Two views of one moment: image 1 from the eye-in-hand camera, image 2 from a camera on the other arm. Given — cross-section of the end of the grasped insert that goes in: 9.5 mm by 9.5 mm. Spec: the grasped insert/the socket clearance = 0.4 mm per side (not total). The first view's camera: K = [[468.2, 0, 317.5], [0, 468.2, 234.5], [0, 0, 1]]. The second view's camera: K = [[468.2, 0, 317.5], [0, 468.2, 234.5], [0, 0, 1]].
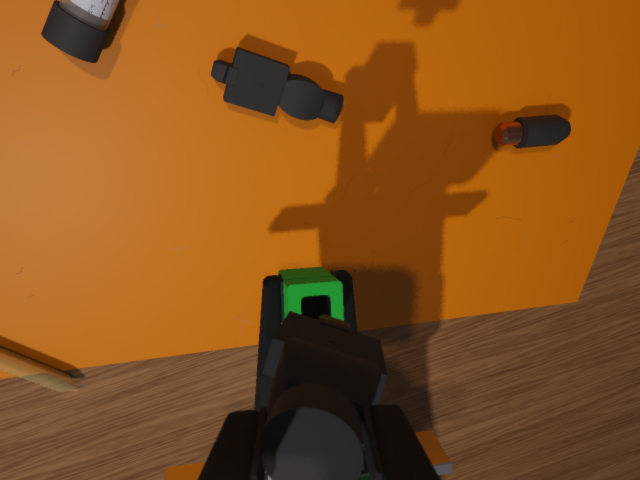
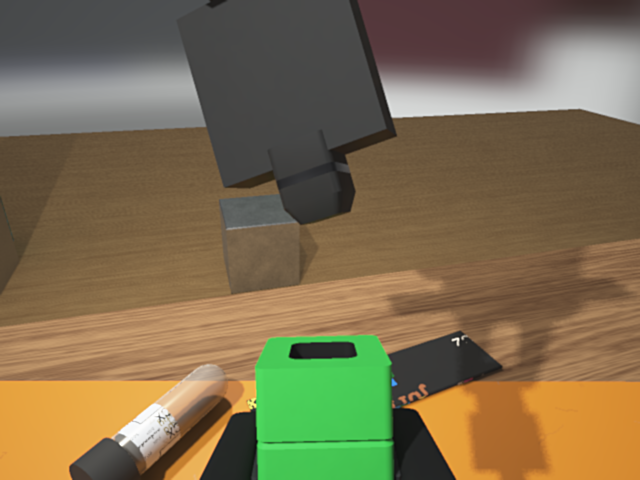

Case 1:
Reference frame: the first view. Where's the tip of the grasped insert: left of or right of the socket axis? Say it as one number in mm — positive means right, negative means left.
1
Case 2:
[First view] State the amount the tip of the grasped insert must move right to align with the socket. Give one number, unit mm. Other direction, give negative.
-1
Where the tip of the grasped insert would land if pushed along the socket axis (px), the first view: (319, 313)
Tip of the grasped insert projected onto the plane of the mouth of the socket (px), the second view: (329, 351)
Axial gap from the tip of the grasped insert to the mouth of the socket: 20 mm
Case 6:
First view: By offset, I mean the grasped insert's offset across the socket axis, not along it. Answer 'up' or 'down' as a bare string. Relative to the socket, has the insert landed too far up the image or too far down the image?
down
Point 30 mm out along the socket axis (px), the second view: (318, 155)
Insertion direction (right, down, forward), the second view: [0.03, 1.00, 0.01]
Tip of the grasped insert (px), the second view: (326, 218)
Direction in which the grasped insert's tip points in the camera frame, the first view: [0.08, -0.06, 1.00]
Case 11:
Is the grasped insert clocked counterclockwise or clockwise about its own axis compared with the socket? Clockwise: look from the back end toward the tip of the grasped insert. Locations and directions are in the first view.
Clockwise
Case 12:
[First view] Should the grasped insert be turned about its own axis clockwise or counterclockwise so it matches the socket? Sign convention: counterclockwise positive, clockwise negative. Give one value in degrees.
20
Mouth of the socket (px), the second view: (322, 349)
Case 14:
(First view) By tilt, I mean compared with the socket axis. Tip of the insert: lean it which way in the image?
Left
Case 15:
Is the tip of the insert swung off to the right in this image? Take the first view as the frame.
Yes.
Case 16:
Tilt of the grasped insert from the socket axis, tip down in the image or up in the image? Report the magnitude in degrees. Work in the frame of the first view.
Down, 1°
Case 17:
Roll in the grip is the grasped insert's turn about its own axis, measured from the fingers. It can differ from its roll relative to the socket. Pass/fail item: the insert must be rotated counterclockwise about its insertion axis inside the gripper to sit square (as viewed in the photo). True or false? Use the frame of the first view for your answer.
True
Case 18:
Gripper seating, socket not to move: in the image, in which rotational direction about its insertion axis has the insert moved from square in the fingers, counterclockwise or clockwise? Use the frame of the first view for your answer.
Clockwise
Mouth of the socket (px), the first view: (316, 310)
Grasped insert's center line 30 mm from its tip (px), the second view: (271, 30)
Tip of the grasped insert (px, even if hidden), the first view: (331, 330)
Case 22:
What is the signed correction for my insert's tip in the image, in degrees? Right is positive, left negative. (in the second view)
-15°
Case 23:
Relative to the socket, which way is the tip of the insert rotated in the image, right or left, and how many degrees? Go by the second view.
Right, 15 degrees
